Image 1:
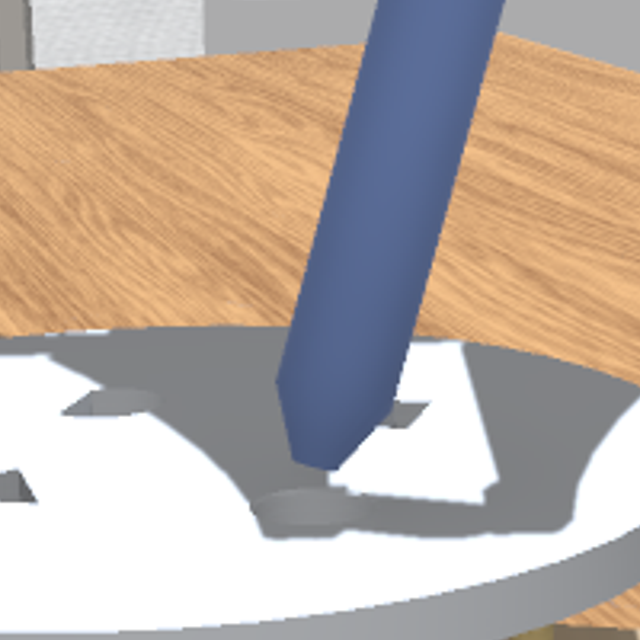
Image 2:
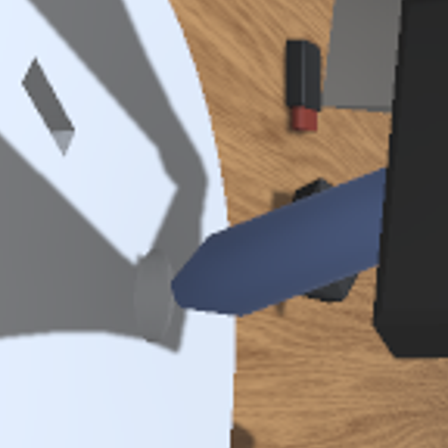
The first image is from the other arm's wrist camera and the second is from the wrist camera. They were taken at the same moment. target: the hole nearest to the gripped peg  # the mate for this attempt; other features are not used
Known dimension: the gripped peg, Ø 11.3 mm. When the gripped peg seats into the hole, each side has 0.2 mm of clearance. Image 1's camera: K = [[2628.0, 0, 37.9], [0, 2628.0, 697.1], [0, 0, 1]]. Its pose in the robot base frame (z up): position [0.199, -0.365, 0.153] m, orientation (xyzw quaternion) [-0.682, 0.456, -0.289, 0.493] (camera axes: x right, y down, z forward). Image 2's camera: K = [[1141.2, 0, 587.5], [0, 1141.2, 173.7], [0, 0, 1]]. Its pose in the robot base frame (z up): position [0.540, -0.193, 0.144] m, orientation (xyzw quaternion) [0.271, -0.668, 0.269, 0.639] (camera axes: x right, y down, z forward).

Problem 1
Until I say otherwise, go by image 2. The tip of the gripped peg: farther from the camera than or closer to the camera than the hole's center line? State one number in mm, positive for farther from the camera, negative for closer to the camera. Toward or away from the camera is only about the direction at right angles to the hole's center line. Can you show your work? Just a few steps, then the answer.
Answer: Image 2: tip at (180, 293), hole at (155, 295)
Image 1: tip at (314, 466), hole at (314, 505)
Let g be the gap along the axis, d the offset away from image 2's camera, and s the offset downward in image 2
s ≈ -0.3 mm
In image 2 it looks 3.1 mm out along the axis: 0.92 g + 0.39 d = 3.1
In image 1 it looks 3.7 mm out along the axis: 0.96 g - 0.27 d - 0.1 s = 3.7
Solving: g = 3.6 mm, d = -0.6 mm
So: -0.6
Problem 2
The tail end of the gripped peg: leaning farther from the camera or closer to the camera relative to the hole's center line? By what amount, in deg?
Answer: 6° closer
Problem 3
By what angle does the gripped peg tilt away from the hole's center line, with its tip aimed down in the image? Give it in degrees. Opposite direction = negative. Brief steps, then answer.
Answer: Tip at (180, 293)
20 mm back along its center line: (321, 239)
If it were straight, that would be at (334, 291)
The difference has a component of 52.3 px up in the image
At about 7.86 px/mm, that's 52.3 / 7.86 = 6.7 mm
Its tail end leans asin(6.7 / 20) = 20° that way, so its tip points down in the image
So: +20
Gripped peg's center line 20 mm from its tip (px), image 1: (370, 259)
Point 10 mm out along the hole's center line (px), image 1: (312, 403)
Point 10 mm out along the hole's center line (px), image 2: (231, 295)
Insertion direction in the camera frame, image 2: [-1.00, 0.01, 0.04]
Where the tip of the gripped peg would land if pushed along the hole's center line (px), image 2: (152, 293)
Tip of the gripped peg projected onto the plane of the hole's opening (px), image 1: (315, 503)
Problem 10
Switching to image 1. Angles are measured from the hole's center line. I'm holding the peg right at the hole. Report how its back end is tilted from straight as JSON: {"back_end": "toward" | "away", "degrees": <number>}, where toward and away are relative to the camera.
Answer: {"back_end": "away", "degrees": 12}
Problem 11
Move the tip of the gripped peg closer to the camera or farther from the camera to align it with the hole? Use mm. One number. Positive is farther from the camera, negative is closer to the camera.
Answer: -0.8
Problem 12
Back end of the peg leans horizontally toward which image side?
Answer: Right
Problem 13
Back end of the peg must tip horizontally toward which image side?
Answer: Left
